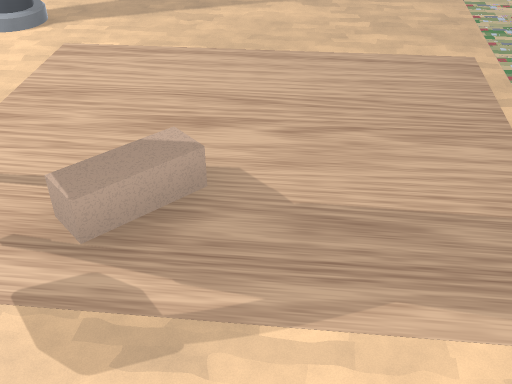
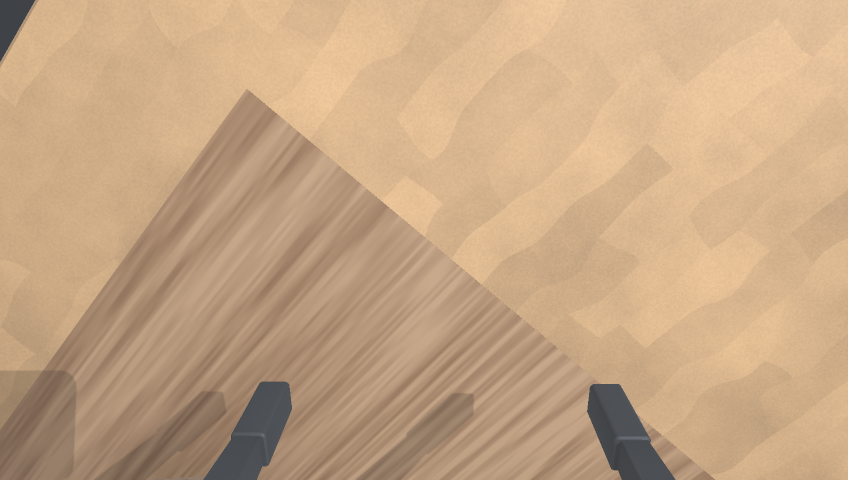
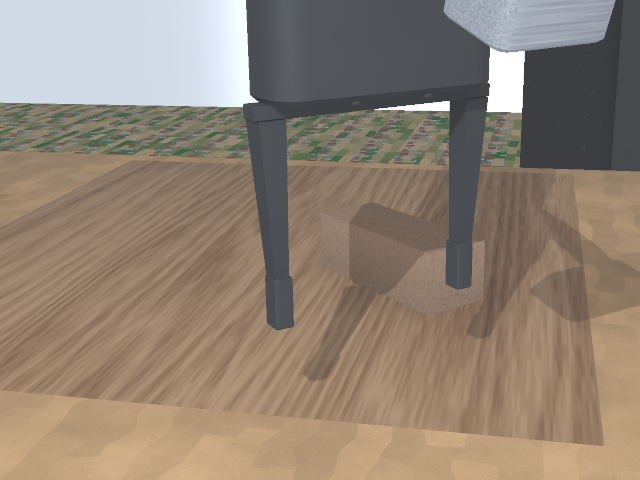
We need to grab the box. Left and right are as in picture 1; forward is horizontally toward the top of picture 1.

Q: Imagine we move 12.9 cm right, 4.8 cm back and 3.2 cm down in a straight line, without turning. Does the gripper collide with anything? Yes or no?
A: No
